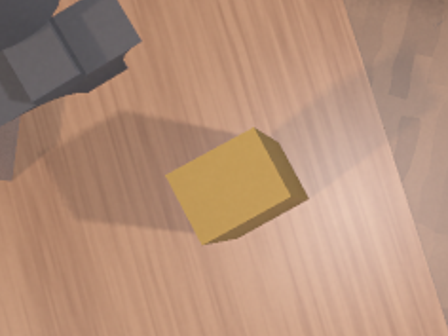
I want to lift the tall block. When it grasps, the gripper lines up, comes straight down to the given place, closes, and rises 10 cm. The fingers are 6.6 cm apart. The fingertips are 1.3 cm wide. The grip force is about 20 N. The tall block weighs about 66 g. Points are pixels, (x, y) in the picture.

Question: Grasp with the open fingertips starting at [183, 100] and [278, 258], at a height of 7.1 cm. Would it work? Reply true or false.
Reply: true
